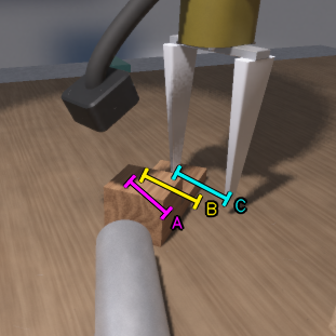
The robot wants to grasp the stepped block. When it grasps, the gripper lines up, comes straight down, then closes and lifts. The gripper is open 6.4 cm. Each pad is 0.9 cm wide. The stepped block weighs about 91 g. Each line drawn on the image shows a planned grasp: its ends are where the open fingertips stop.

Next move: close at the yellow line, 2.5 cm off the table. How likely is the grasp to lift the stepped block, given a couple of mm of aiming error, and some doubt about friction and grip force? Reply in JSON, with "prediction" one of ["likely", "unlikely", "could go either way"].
{"prediction": "unlikely"}
